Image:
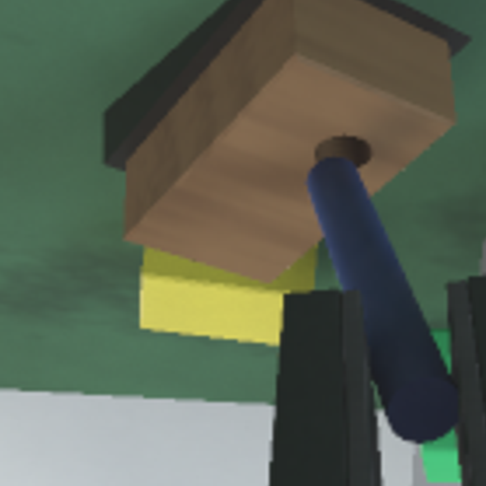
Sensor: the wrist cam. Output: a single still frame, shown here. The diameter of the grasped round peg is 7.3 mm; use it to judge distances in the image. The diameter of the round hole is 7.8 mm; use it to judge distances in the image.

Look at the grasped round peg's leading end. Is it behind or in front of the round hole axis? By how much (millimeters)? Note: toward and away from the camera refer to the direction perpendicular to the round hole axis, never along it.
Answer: 3.4 mm behind
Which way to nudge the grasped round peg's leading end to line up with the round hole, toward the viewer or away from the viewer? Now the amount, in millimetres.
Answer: 3.4 mm toward
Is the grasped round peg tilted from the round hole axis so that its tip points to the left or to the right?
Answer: Left
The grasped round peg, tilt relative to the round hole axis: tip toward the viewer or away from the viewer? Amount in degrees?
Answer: 33° away
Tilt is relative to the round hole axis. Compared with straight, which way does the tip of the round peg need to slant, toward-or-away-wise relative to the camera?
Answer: Toward the camera
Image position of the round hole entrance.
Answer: [343, 153]
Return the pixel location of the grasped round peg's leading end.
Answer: [333, 182]
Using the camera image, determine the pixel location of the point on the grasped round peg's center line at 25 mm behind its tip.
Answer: [364, 259]
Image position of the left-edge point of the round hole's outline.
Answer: [314, 154]
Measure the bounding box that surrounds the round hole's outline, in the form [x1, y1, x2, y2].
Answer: [314, 135, 372, 170]
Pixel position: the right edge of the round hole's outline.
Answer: [372, 152]
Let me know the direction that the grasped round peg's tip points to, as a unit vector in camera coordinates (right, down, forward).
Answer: [-0.22, -0.48, 0.85]
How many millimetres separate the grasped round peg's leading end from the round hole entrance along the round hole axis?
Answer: 2.1 mm
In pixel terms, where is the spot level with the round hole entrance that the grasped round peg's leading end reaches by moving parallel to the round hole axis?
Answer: [332, 169]
